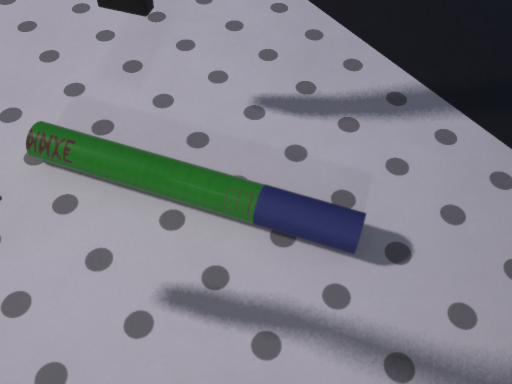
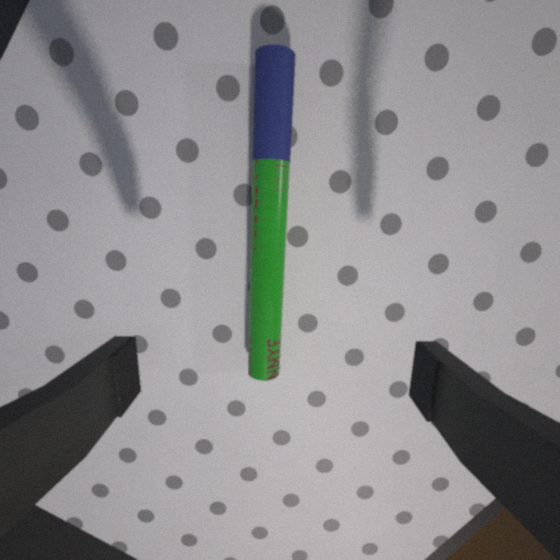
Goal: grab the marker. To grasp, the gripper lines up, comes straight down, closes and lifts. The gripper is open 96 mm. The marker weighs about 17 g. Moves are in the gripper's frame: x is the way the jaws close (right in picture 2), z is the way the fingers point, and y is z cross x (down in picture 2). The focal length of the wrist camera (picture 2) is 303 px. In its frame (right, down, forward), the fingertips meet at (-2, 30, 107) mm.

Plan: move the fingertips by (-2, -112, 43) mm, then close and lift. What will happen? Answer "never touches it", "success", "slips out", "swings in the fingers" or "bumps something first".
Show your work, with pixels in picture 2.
Open fingertips: (155, 58) and (393, 63)
Their height above the table: 7 mm
Way in: clear.
The fingers overlap it by 10 mm from their tips.
Width at the pads: 16 mm
Once gripped, the pads press on it head-on.
Weight: about 17 g
Center of mass: (268, 231), 65 mm horizontally from the middle of where it's gripped
The pads can hold that.
Answer: success

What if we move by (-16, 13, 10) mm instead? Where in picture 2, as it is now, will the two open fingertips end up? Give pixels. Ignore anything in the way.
(111, 380) and (356, 383)

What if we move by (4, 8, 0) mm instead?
(152, 385) and (420, 389)

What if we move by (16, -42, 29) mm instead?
(200, 236) and (431, 241)

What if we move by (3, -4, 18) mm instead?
(164, 334) and (401, 338)

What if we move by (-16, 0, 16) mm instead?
(118, 343) and (356, 346)
